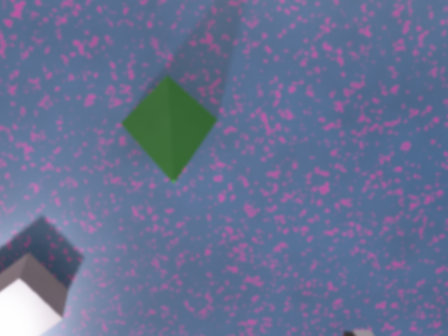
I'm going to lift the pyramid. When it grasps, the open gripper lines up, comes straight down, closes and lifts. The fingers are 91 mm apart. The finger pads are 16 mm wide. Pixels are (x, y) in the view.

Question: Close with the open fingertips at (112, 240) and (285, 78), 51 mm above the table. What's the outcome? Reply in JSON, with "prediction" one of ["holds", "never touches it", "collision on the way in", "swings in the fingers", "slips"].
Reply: {"prediction": "holds"}
